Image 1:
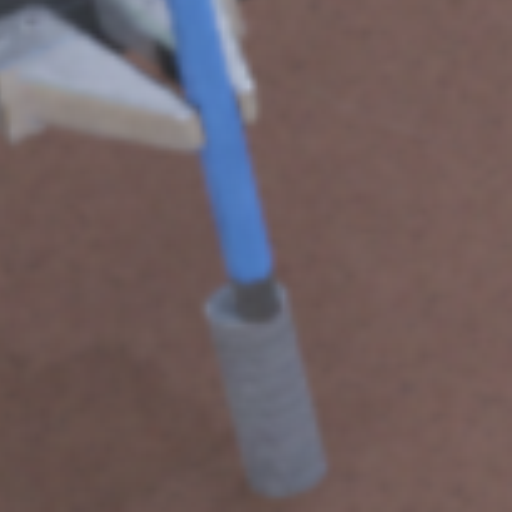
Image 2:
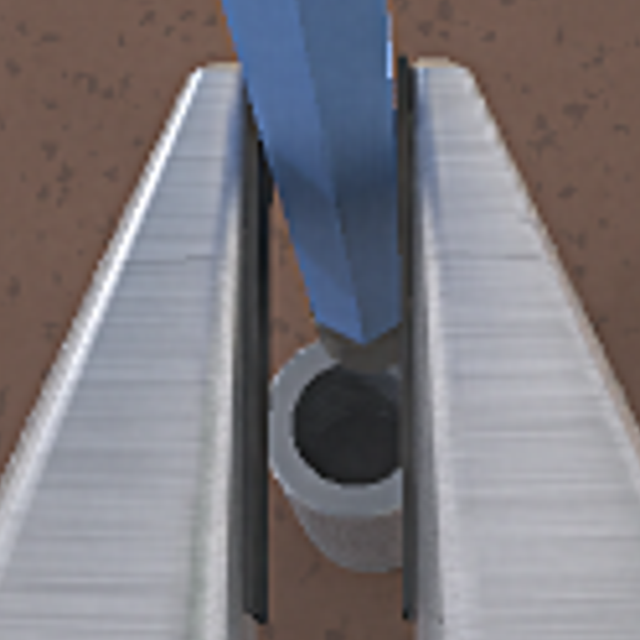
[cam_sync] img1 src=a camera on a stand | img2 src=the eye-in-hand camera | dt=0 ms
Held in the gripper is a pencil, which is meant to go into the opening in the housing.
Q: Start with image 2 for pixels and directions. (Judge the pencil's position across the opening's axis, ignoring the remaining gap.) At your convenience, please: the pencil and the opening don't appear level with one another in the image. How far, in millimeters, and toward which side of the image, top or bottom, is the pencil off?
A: Toward the top, 7.9 mm
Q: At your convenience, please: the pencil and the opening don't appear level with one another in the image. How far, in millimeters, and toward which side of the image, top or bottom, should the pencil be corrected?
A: Toward the bottom, 7.9 mm
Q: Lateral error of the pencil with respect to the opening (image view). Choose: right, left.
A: Right
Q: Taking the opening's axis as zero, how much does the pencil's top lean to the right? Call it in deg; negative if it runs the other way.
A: -1
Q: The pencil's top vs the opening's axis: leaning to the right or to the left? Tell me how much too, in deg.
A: 1 degree left
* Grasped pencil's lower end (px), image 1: (260, 315)
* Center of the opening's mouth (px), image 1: (245, 300)
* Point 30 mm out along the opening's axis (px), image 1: (212, 167)
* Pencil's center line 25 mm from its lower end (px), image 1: (235, 203)
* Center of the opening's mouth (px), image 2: (354, 423)
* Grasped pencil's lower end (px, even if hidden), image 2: (368, 325)
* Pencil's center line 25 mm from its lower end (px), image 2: (351, 231)
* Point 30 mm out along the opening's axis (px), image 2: (334, 331)
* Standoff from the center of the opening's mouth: 0.9 mm
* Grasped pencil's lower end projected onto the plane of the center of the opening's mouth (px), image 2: (369, 328)
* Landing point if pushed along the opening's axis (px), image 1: (261, 319)
